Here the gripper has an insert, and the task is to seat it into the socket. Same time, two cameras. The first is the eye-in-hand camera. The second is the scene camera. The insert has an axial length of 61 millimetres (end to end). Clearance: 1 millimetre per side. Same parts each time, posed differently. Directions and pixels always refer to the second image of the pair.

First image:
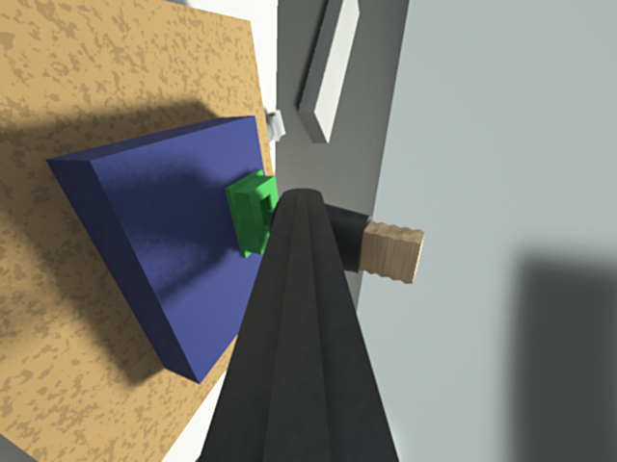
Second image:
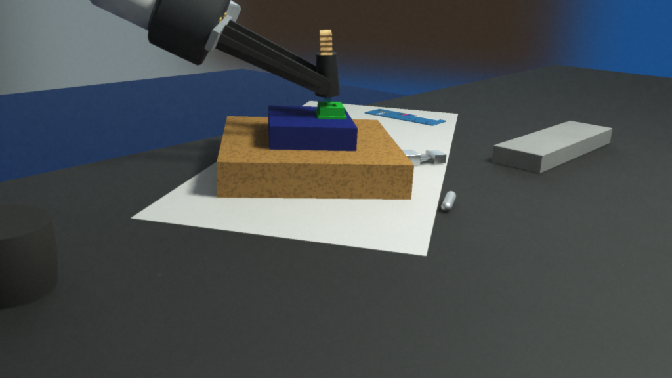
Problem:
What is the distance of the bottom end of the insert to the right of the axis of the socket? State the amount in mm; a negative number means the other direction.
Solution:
-3
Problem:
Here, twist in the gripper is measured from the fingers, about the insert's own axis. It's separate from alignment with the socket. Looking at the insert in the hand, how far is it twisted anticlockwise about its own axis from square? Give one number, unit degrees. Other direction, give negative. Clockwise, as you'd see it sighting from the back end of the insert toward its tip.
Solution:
0
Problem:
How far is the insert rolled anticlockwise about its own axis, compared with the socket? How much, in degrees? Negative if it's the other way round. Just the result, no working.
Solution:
-4
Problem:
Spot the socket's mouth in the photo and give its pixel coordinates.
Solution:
(330, 104)
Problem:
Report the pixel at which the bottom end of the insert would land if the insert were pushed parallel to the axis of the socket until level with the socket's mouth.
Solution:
(327, 104)
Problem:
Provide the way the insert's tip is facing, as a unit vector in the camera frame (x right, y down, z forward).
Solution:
[0.02, 0.93, 0.37]

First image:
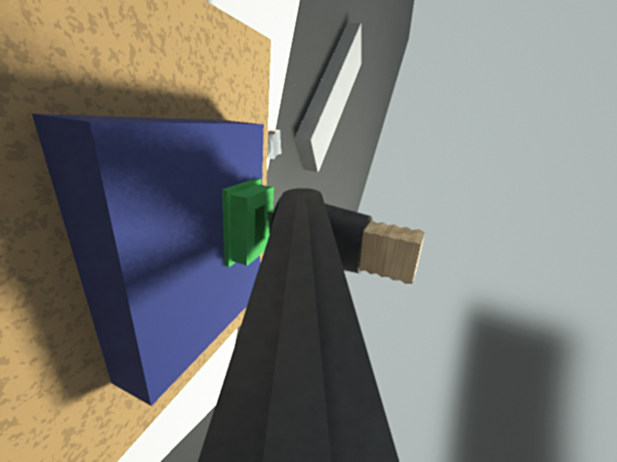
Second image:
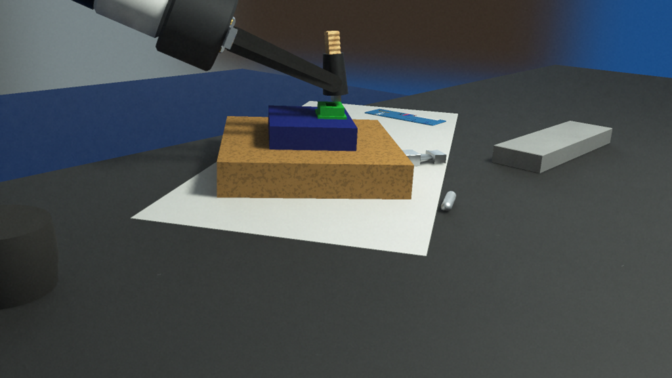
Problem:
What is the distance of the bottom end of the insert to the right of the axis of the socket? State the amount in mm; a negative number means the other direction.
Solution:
5
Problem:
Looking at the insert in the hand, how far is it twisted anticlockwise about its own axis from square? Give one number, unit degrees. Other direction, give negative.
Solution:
0
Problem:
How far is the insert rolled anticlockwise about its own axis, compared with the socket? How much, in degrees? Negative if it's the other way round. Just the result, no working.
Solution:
6
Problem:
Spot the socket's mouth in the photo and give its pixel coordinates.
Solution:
(330, 104)
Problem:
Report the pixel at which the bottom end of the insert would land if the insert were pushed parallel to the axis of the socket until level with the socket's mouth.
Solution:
(335, 104)
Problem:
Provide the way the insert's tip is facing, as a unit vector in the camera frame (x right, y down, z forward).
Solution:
[0.06, 0.96, 0.26]

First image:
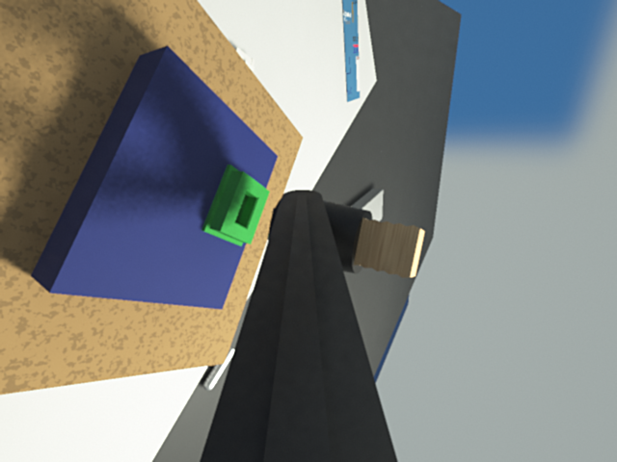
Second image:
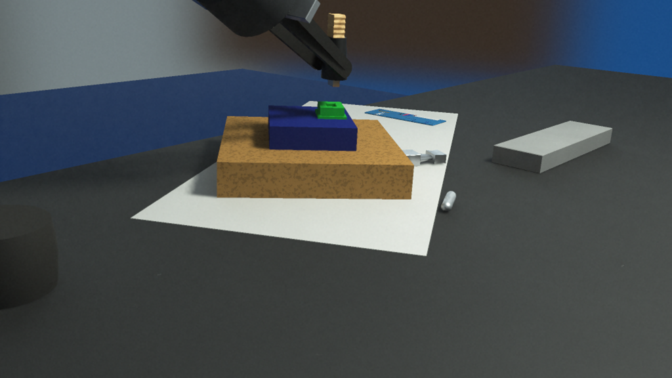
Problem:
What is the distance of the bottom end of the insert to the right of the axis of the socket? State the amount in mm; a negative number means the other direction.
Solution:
2
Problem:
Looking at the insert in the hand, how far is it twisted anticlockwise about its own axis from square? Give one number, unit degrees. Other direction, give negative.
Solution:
-29
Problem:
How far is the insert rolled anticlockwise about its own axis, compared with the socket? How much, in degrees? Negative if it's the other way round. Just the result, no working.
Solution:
13
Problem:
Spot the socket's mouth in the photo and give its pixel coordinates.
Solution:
(330, 104)
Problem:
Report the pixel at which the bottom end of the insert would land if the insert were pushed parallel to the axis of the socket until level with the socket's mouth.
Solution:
(332, 105)
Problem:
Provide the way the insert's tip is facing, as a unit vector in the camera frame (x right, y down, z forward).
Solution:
[-0.05, 0.95, 0.30]
